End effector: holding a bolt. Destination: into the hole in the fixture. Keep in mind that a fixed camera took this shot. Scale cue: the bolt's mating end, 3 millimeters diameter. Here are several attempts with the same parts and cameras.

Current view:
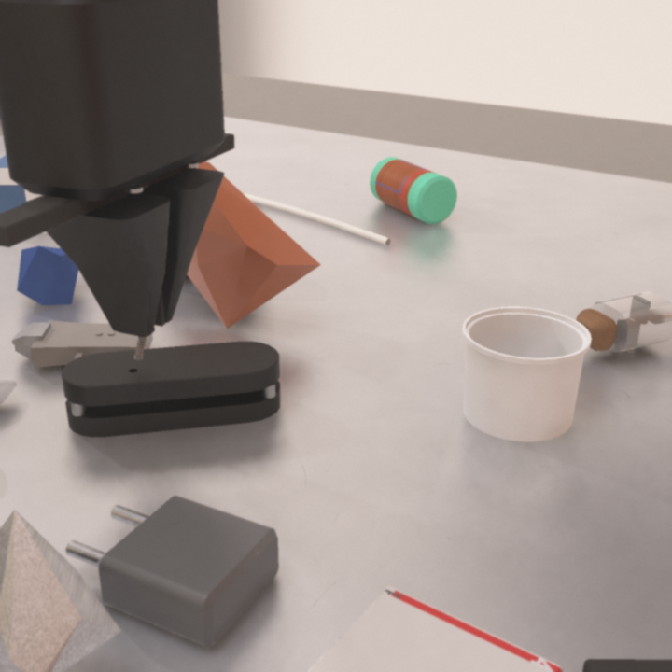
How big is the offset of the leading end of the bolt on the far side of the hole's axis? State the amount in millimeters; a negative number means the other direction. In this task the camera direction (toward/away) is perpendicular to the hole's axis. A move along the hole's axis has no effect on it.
1.9

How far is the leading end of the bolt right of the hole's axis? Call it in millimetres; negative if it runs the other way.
2.3

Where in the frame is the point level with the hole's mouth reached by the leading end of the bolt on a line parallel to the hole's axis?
(139, 367)

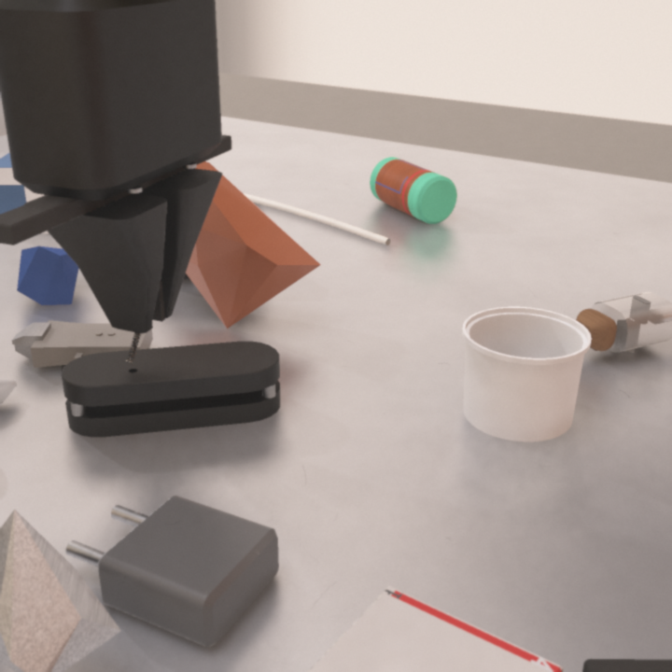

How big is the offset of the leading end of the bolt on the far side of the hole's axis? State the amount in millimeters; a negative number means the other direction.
0.9

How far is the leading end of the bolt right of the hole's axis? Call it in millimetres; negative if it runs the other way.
-0.9

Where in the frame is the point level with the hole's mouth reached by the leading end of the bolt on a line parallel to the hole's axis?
(130, 369)

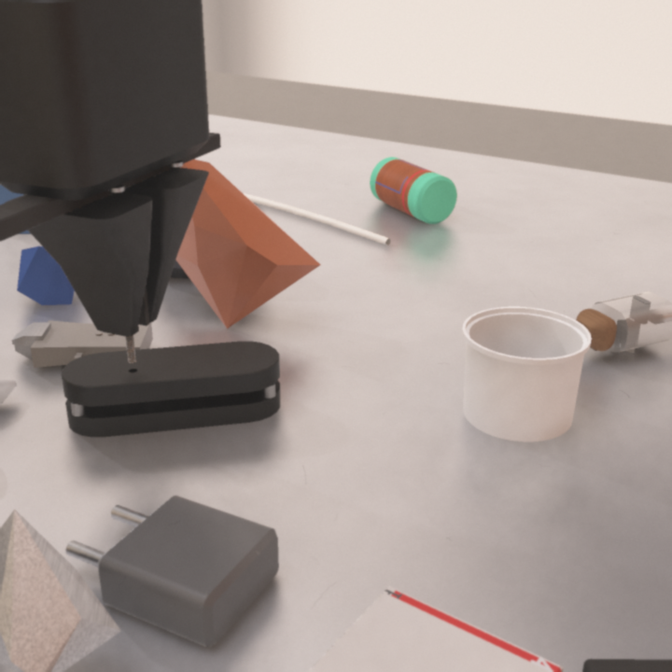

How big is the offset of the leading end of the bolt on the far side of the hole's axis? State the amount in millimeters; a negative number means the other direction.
0.0

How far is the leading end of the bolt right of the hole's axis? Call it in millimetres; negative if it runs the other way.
0.0

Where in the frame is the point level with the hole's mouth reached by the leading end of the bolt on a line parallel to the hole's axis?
(133, 370)

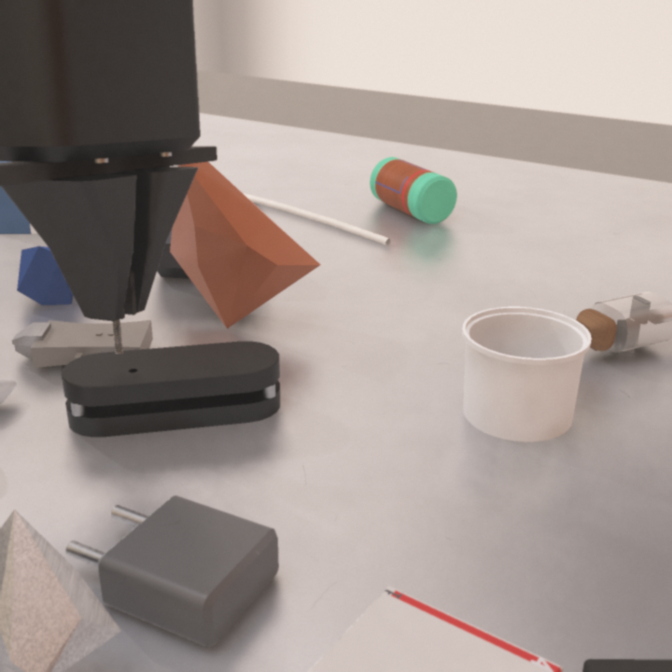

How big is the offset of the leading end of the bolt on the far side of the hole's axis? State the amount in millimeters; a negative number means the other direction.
3.4

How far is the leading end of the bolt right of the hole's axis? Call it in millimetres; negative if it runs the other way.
-4.3

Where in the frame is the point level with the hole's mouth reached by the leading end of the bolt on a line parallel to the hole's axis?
(120, 367)

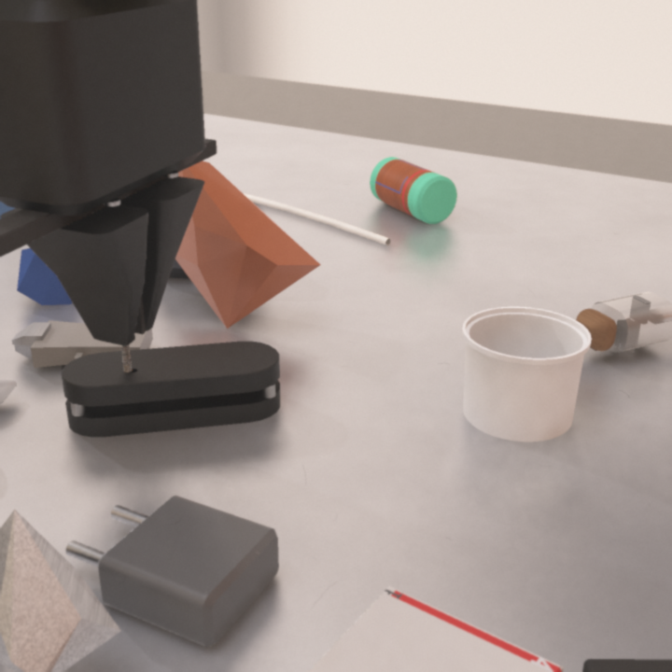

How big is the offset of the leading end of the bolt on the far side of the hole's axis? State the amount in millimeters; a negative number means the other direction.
0.0

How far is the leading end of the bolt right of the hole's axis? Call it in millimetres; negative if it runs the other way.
-1.9

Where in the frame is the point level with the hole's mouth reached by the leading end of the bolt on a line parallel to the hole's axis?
(127, 371)

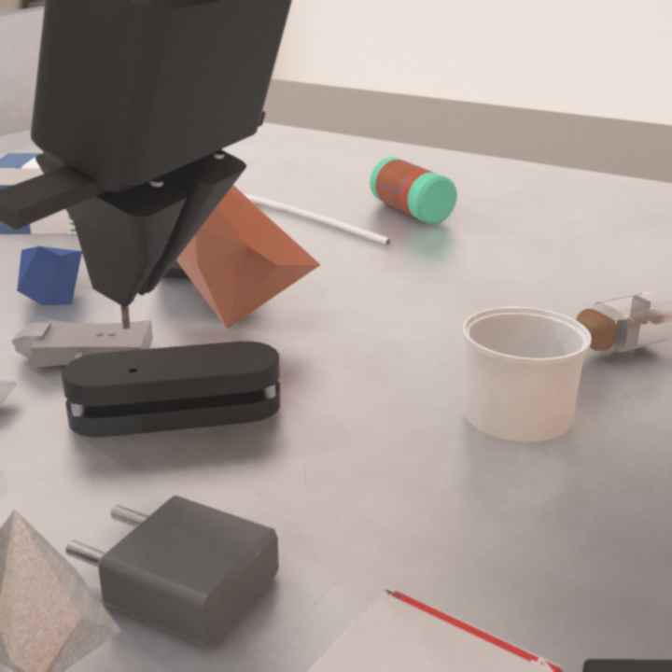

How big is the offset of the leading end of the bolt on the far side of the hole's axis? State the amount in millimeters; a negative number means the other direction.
0.7

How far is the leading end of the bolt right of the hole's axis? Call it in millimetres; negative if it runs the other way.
-0.8

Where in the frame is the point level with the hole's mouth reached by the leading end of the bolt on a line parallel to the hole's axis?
(130, 370)

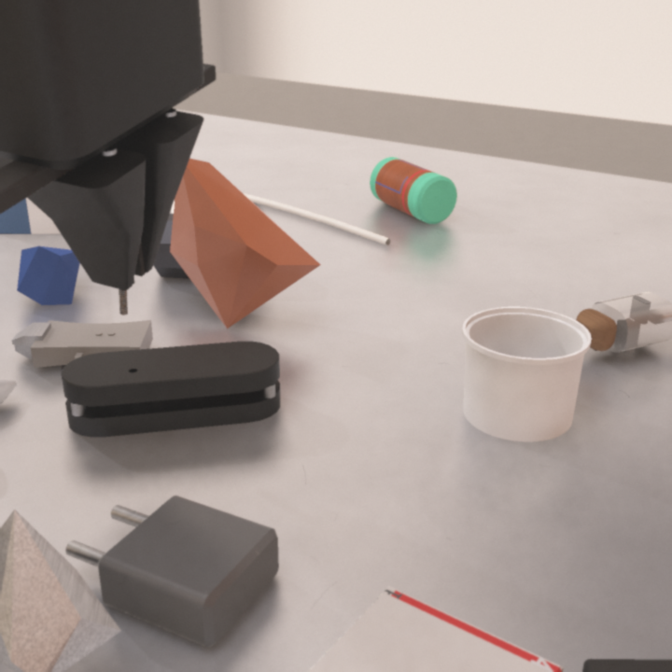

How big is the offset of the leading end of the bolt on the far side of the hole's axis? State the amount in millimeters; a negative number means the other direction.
2.8

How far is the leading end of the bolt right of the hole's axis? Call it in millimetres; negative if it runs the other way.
-1.1

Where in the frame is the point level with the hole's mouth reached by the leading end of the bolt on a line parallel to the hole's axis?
(129, 367)

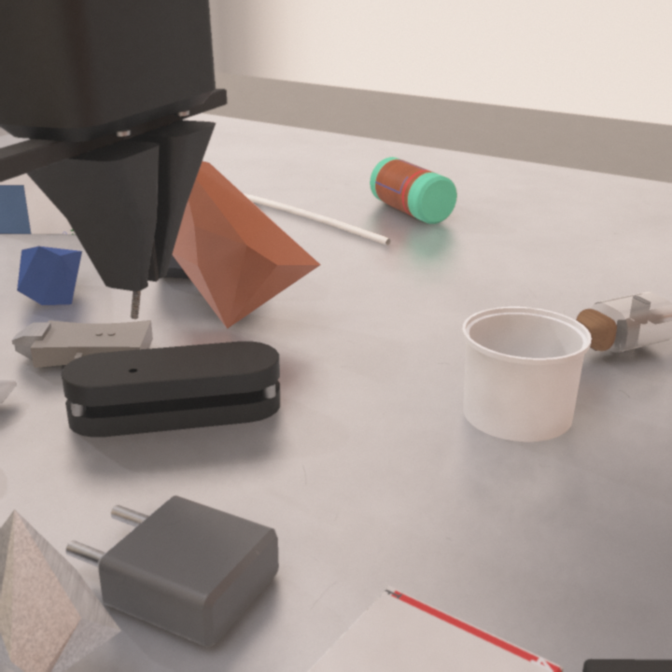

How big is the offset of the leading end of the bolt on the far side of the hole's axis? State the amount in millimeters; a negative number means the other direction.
1.4

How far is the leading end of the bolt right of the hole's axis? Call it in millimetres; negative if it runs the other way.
2.4

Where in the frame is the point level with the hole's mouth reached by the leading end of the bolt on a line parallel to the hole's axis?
(139, 368)
